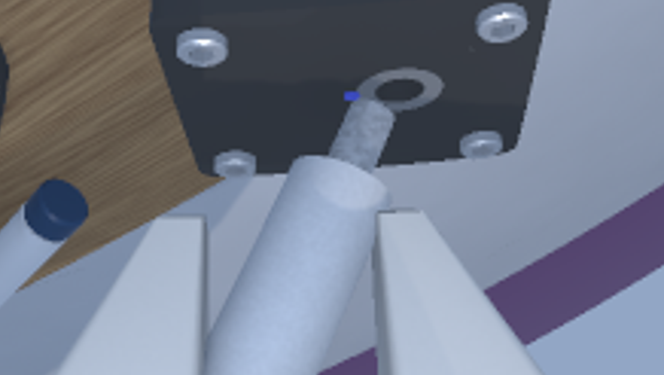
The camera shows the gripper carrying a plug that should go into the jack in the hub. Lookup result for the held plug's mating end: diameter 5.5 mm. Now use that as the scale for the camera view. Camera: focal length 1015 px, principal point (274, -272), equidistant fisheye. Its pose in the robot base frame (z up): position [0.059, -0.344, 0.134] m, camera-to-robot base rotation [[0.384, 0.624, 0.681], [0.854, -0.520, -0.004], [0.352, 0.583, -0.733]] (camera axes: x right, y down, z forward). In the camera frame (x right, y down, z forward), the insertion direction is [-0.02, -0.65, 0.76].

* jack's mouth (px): (399, 90)
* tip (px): (375, 106)
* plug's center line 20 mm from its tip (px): (311, 251)
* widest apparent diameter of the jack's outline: 50 px
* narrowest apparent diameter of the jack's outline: 24 px
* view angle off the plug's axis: 62.1 degrees
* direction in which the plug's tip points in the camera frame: [0.40, -0.60, 0.70]
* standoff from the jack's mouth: 3.4 mm
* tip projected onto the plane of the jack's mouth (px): (372, 82)
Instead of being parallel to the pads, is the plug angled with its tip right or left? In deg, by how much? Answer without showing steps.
right, 24.4 degrees
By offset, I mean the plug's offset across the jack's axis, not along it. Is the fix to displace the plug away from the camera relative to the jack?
Yes
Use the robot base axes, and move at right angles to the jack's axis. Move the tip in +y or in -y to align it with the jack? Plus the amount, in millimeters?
+y, 2.1 mm
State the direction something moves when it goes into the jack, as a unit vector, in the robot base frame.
[0.11, 0.31, -0.94]
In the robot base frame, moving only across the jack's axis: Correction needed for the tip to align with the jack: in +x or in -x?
+x
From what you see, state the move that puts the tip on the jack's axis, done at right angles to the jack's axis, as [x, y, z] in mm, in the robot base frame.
[3.5, 2.1, 1.1]
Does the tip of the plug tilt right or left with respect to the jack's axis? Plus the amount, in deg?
right, 24.5 degrees
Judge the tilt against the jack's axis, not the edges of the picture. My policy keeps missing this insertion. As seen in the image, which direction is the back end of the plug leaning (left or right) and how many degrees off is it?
Left, 24.5 degrees
